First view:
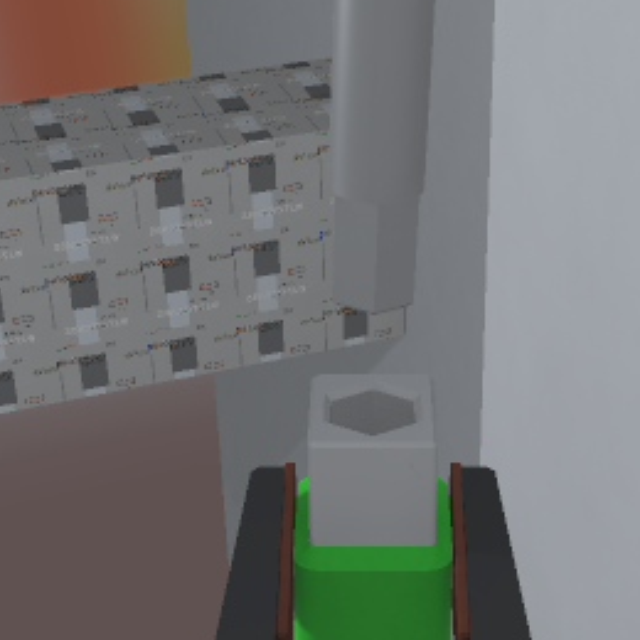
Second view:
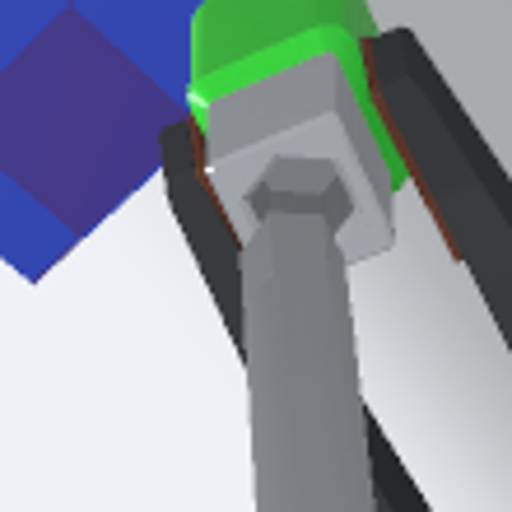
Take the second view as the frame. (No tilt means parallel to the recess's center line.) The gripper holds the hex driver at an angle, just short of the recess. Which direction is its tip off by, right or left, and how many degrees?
Left, 2 degrees
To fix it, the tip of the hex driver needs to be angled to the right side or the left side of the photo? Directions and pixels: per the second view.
It needs to be angled to the right side.
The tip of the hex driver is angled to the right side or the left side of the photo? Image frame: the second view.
It is angled to the left side.
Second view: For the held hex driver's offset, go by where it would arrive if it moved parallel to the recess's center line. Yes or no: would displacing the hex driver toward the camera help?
No
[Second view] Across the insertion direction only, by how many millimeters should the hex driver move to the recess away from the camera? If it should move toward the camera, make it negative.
+1.6 mm
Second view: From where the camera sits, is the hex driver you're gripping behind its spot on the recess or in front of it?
In front
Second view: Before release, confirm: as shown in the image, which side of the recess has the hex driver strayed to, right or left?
Left
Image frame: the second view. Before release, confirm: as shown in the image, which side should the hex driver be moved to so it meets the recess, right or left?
Right
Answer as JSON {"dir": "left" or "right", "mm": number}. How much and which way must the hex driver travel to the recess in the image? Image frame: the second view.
{"dir": "right", "mm": 0.8}
